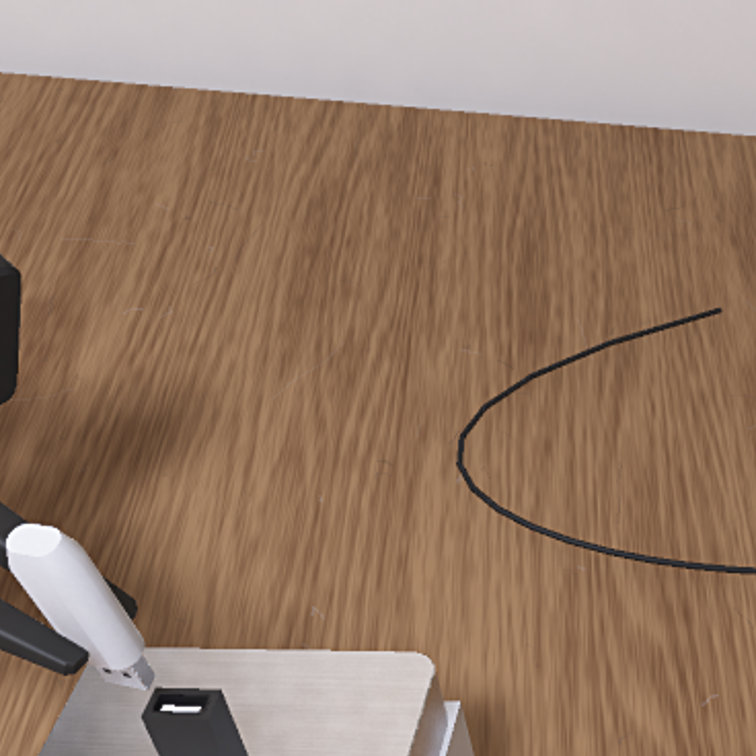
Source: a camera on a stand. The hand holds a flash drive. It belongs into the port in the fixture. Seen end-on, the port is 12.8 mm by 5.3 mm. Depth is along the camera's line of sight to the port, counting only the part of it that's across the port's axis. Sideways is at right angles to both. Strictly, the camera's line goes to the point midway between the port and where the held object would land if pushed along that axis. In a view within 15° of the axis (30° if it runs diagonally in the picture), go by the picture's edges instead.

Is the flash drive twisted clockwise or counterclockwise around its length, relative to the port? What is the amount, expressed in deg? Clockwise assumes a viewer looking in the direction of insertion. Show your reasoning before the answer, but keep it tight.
Across its leading end, its midline runs from (126, 686) to (135, 670)
Matched to the port, that would run from (128, 686) to (133, 670)
So it's rolled about 10° clockwise
So: Clockwise, 10 degrees
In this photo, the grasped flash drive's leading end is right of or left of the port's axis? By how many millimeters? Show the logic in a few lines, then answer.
Leading end at (130, 678), port at (181, 703)
Gap along the axis ≈ 7.6 mm
Pushed straight in, it lands at (141, 701)
Its miss has a component of 35.2 px left
Scale that way ≈ 4.35 px/mm
Offset = 35.2 / 4.35 = 8.1 mm
So: Left, 8.1 mm
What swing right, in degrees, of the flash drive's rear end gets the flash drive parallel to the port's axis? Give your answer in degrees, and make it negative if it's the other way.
7
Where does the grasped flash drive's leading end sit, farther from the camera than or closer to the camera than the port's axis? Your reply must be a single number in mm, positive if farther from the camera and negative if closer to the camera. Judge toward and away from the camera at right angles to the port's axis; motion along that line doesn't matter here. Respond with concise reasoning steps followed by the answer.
Leading end at (130, 678), port at (181, 703)
Gap along the axis ≈ 7.6 mm
Pushed straight in, it lands at (141, 701)
Its miss has a component of 17.7 px farther from the camera
Scale that way ≈ 2.8 px/mm
Offset = 17.7 / 2.8 = 6.3 mm
So: 6.3
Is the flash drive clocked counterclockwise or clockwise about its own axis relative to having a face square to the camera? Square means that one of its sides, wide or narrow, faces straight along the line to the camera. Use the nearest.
Counterclockwise
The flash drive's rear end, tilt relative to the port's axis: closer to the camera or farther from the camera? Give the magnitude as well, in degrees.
Closer, 10 degrees
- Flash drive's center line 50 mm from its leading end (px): (35, 543)
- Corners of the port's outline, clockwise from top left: (160, 694), (209, 695), (202, 712), (152, 710)
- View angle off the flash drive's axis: 42 degrees
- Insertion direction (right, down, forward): [0.25, 0.72, 0.64]
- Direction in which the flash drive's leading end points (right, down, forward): [0.29, 0.56, 0.77]
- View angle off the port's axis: 49 degrees
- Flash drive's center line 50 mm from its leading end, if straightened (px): (51, 507)
